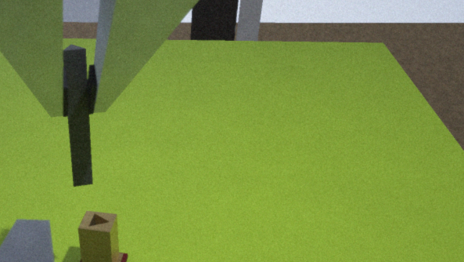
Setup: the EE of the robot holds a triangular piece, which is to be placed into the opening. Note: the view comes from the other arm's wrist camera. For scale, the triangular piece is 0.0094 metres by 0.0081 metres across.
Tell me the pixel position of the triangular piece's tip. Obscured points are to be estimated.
(82, 182)

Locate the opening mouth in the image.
(97, 220)

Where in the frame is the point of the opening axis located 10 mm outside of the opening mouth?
(96, 205)

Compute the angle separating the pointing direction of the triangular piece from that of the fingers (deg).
43

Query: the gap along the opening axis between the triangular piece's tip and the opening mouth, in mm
28.8

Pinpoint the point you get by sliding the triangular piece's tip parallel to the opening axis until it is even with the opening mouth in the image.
(87, 229)

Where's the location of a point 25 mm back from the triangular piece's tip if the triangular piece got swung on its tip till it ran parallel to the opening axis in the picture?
(77, 135)

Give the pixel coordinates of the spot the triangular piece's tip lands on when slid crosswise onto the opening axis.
(93, 174)

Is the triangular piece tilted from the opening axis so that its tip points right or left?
Left

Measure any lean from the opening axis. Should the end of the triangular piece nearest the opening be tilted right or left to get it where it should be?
right

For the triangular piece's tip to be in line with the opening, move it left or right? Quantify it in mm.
6.0 mm right

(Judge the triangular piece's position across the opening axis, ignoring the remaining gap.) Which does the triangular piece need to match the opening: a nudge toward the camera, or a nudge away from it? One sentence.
It needs a nudge away from the camera.

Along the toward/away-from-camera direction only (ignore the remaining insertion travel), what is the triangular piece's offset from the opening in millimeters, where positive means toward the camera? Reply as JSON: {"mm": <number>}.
{"mm": 6.7}

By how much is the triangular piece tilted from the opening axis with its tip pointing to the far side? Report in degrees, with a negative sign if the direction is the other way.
1
